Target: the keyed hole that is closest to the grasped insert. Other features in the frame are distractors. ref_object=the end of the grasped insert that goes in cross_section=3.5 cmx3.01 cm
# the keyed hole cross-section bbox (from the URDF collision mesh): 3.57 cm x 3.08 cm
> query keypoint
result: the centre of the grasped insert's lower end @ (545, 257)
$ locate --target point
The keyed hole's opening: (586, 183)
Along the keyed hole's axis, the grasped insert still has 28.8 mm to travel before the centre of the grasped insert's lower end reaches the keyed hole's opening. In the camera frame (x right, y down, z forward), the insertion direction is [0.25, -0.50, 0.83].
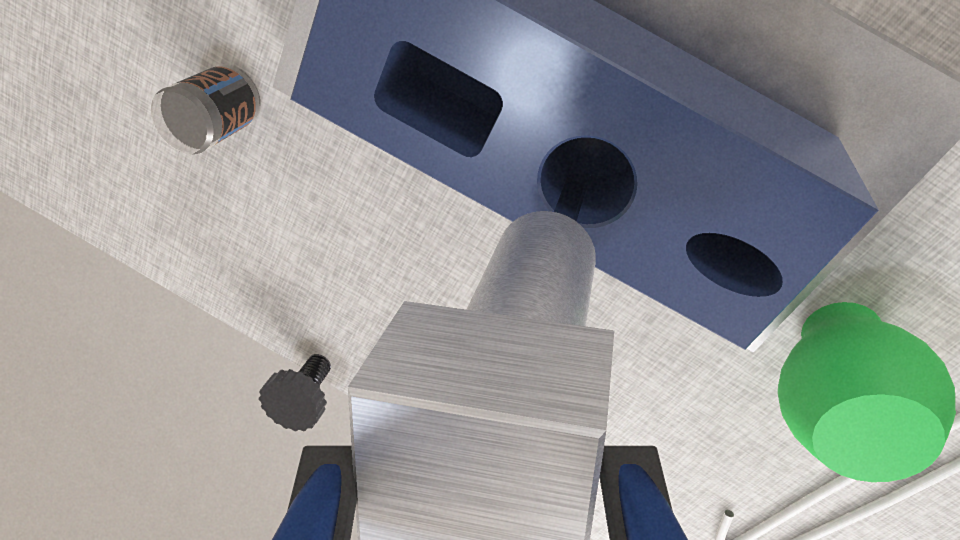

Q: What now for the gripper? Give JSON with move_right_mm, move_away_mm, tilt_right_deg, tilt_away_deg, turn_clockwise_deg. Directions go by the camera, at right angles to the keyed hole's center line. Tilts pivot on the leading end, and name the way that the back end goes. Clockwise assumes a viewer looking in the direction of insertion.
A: {"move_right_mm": 4.5, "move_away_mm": -14.5, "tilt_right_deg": -1, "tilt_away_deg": 5, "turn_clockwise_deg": 24}
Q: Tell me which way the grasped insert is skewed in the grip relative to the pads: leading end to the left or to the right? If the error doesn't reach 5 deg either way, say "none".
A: right
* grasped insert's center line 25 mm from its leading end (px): (534, 295)
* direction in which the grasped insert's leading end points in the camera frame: [0.21, -0.43, 0.88]
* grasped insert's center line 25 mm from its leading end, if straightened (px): (530, 300)
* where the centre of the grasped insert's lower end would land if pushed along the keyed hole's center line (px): (560, 216)
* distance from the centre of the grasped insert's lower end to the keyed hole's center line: 15.2 mm
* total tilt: 5 deg
